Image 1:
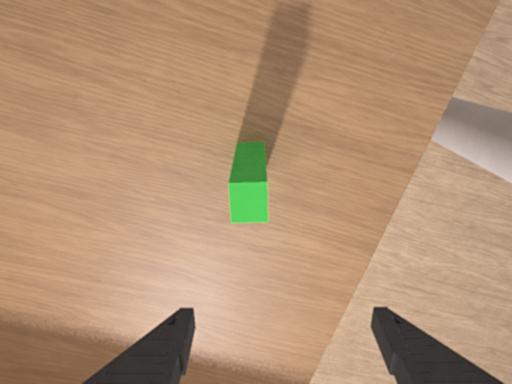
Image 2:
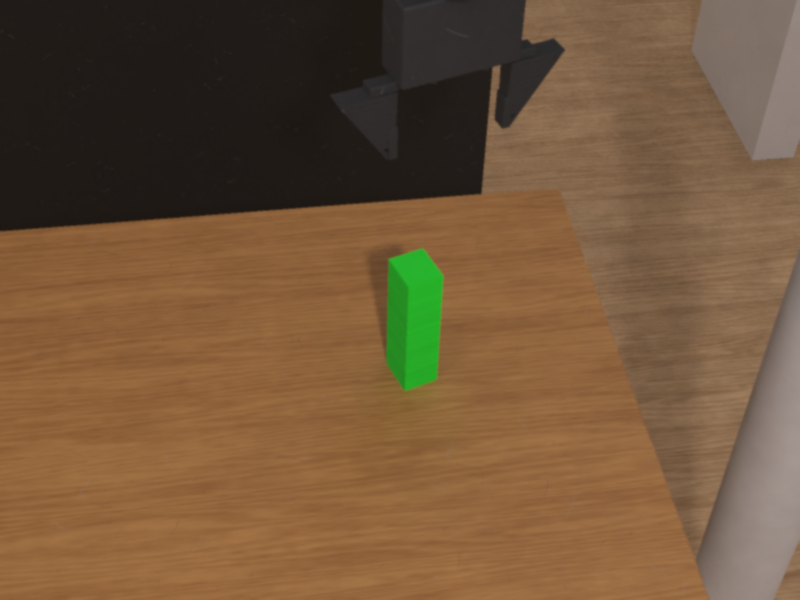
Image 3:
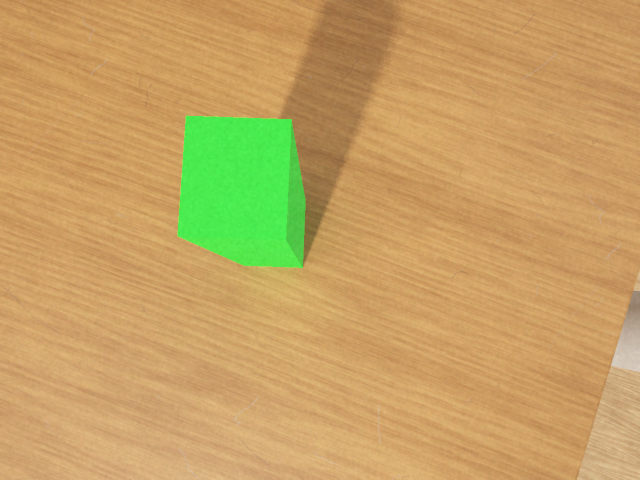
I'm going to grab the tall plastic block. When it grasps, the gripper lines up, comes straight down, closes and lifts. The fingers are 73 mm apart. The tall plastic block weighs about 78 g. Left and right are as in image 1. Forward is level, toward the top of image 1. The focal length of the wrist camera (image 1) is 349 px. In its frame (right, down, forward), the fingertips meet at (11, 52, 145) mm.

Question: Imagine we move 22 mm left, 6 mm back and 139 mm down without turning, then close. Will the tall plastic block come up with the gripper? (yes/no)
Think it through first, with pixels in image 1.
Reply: Open fingertips: (195, 196) and (288, 195)
Their height above the table: 75 mm
Way in: clear.
The fingers overlap it by 32 mm from their tips.
Width at the pads: 27 mm
Once gripped, the pads press on it head-on.
Weight: about 78 g
Center of mass: (250, 176), 8 mm horizontally from the middle of where it's gripped
The pads can hold that.
Answer: yes
